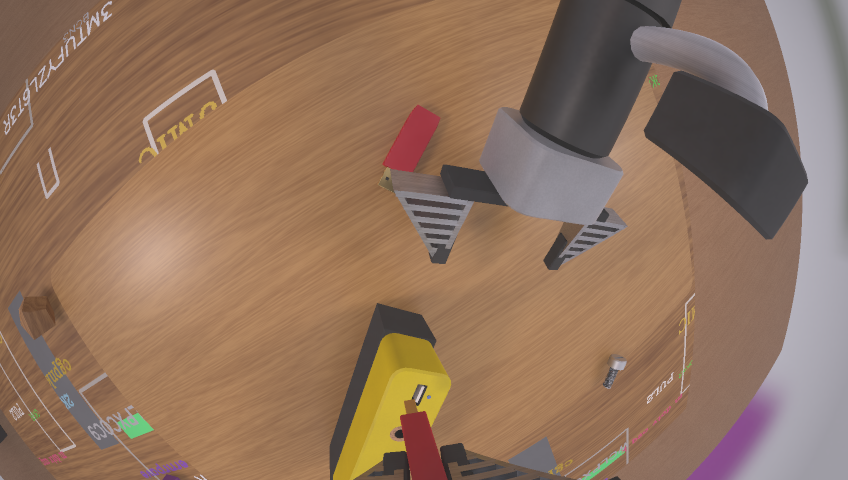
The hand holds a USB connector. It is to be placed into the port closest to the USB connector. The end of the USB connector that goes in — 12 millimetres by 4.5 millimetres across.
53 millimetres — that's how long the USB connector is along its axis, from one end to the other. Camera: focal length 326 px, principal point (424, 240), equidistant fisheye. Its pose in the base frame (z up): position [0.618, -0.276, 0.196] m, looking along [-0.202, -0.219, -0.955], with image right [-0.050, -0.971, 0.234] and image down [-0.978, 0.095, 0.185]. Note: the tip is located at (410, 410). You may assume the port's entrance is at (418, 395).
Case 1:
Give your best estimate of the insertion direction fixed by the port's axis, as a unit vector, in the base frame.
[0.00, 0.00, -1.00]

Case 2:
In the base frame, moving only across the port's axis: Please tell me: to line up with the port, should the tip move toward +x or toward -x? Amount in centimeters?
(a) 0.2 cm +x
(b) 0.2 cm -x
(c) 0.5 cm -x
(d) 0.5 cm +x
c

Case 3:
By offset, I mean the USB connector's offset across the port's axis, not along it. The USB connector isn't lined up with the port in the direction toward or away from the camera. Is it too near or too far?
Too near

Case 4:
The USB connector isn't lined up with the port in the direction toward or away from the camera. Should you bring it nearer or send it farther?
Farther

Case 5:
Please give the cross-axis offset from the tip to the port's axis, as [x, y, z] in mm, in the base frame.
[-5.2, -6.5, 0.0]

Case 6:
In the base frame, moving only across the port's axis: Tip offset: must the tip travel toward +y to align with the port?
no

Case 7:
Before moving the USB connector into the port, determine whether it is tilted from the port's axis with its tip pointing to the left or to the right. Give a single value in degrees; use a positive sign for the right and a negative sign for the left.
+3

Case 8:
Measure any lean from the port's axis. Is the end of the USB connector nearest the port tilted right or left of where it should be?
right

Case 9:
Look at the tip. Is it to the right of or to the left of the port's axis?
left

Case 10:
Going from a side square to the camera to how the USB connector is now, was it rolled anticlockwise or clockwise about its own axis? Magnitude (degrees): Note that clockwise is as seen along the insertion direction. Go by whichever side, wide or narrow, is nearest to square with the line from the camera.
clockwise, 3°

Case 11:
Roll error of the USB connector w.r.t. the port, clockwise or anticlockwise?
anticlockwise

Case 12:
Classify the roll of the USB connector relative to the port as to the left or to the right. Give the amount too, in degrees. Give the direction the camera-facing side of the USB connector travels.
left, 26°

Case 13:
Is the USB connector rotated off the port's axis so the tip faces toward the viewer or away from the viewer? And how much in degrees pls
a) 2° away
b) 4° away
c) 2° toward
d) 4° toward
b

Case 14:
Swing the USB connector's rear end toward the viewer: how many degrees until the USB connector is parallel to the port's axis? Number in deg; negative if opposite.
-4
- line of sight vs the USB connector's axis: 39°
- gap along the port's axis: 1.6 cm
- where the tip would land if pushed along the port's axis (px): (403, 389)
